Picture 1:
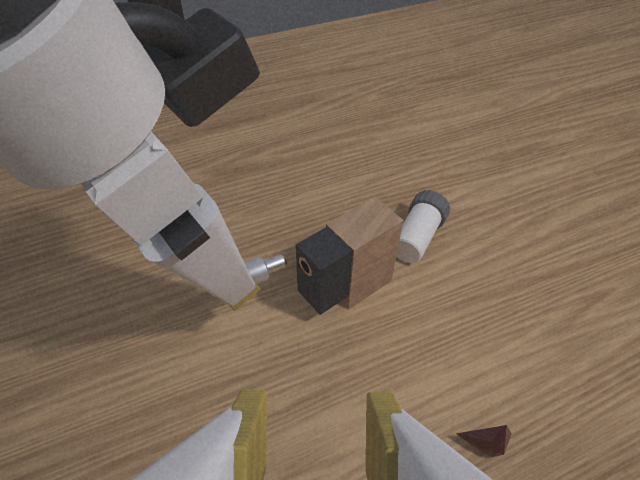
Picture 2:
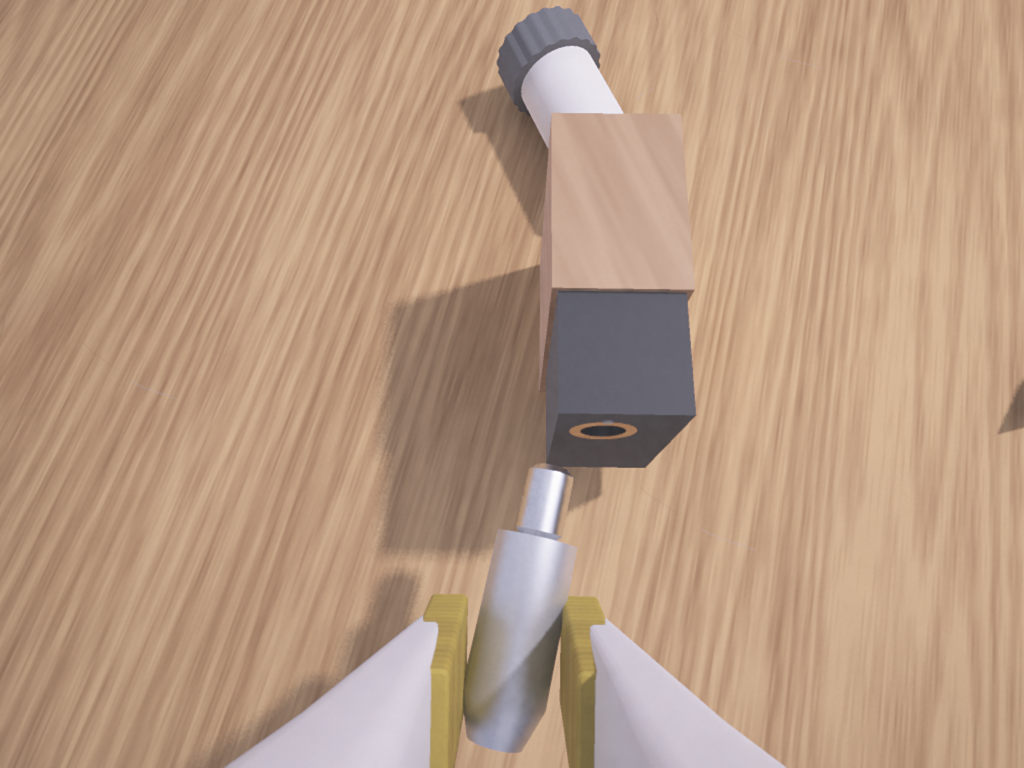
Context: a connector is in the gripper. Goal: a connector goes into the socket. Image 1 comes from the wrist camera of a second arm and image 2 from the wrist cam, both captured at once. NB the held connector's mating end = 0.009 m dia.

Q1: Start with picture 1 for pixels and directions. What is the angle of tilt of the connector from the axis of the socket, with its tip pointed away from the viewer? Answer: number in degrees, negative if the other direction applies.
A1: -8
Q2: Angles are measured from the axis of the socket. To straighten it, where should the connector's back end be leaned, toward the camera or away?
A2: It should be leaned toward the camera.
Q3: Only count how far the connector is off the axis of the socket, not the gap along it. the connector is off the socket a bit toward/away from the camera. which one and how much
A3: away, 3.5 mm
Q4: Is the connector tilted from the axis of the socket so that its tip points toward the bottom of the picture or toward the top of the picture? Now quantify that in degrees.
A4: 9 degrees down
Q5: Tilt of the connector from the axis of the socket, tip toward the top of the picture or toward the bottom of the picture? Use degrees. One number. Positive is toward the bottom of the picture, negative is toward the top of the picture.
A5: 9
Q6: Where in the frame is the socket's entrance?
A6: [305, 266]
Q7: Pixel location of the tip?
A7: [284, 259]
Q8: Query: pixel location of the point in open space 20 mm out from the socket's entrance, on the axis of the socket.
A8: [279, 282]
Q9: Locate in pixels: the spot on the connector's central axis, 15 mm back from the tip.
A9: [262, 268]
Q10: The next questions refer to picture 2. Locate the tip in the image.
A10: [552, 467]
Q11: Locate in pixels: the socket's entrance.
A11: [603, 430]
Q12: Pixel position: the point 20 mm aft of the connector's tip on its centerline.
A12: [530, 571]
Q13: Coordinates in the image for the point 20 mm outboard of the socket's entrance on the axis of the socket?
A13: [605, 531]
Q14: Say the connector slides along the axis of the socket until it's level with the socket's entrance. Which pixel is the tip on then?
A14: [552, 426]
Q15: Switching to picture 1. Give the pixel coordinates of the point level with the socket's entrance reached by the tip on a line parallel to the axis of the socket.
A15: [295, 253]
